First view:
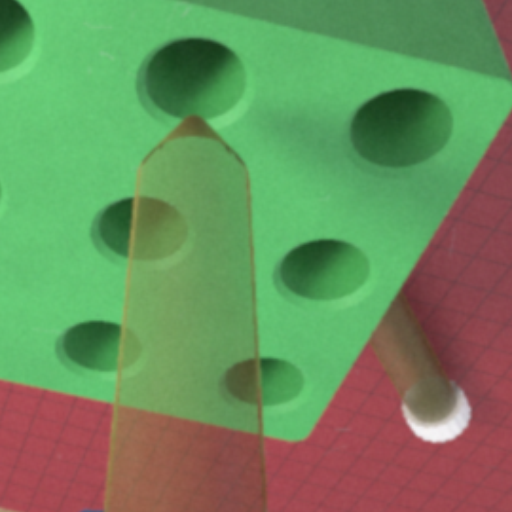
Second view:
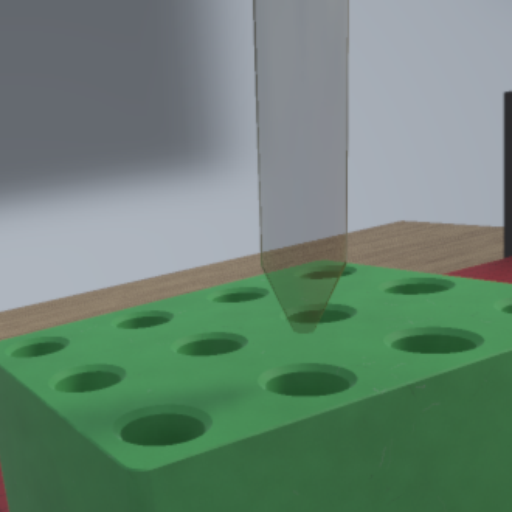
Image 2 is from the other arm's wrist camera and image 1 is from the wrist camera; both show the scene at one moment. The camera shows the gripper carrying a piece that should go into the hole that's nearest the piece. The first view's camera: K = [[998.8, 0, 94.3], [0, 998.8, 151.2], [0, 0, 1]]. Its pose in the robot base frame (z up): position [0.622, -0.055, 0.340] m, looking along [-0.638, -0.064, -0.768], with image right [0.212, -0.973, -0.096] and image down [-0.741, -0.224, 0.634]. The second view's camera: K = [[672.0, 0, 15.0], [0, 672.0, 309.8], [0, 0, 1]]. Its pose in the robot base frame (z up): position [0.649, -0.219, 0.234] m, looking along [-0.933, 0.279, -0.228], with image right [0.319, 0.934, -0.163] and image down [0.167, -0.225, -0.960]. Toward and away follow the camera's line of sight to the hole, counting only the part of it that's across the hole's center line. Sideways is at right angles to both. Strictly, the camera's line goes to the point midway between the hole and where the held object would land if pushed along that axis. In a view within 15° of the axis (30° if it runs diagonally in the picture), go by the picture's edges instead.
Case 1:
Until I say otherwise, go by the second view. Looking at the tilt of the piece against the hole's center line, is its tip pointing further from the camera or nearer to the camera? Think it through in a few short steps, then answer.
If it were straight, the piece would be seen about 73° from end-on
It's seen about 70° from end-on
Its rear end leans 73 - 70 = 3° nearer to the camera, so its tip points further from the camera
=> further
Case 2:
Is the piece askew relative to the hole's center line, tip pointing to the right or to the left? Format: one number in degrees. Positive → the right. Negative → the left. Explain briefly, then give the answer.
Tip at (303, 330)
50 mm back along its center line: (301, 154)
If it were straight, that would be at (291, 155)
The difference has a component of 9.9 px to the right
At about 4.05 px/mm, that's 9.9 / 4.05 = 2.4 mm
Its rear end leans asin(2.4 / 50) = 3° that way, so its tip points to the left
=> -3
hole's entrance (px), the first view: (195, 85)
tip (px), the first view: (194, 125)
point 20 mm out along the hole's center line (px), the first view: (193, 141)
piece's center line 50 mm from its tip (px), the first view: (190, 288)
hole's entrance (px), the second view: (306, 378)
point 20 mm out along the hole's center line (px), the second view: (301, 313)
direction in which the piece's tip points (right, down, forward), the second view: [0.13, 0.95, 0.28]
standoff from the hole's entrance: 15.0 mm
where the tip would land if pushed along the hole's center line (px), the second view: (307, 379)
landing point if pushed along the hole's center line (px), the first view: (195, 84)
